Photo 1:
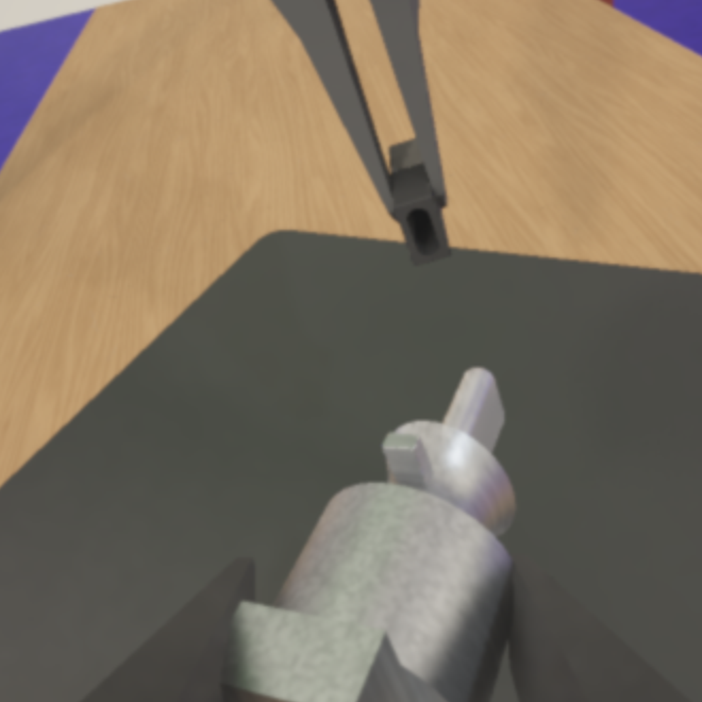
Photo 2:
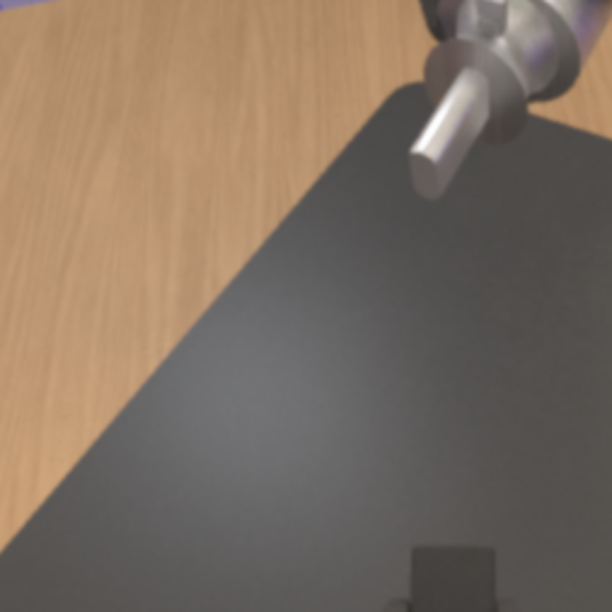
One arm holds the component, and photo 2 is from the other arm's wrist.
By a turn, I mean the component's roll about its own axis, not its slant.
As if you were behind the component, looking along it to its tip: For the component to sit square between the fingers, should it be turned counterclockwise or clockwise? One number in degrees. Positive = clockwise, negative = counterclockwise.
18
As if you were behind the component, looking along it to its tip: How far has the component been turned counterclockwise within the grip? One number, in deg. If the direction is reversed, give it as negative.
18
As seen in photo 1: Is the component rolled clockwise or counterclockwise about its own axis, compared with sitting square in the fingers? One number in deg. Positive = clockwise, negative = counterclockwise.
-18
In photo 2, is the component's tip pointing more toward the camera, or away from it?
Toward
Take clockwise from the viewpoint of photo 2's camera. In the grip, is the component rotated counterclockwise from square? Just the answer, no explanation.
No
